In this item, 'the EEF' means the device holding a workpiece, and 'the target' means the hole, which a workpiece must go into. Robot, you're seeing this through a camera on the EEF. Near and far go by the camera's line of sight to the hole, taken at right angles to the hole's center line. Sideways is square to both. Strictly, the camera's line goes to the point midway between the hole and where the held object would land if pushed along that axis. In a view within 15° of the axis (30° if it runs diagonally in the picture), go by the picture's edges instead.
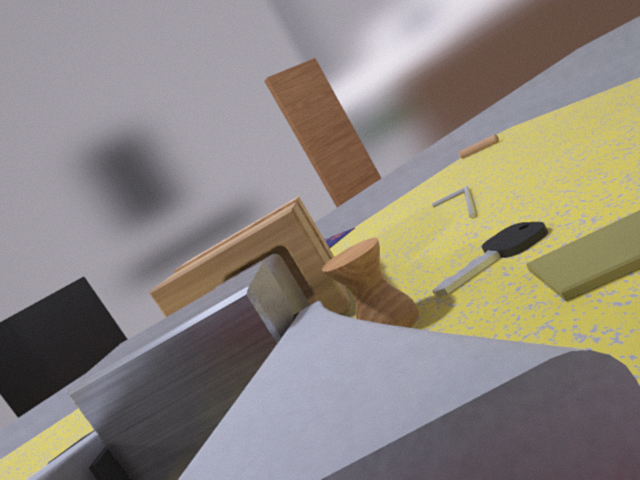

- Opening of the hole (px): (270, 291)
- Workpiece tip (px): (264, 302)
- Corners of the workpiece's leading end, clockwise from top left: (211, 289), (277, 251), (317, 316), (252, 352)
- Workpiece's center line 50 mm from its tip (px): (242, 356)
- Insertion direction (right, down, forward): [-0.02, -0.15, 0.99]
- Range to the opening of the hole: 18.9 cm
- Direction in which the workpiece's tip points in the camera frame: [-0.01, -0.16, 0.99]
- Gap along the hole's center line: 19.3 mm
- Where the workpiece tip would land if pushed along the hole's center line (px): (269, 290)
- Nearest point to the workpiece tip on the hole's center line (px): (265, 305)
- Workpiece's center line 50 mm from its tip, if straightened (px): (244, 355)
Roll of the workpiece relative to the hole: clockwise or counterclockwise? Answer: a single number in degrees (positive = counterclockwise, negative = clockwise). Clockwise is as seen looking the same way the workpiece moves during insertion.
0
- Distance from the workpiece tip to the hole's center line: 1.0 mm
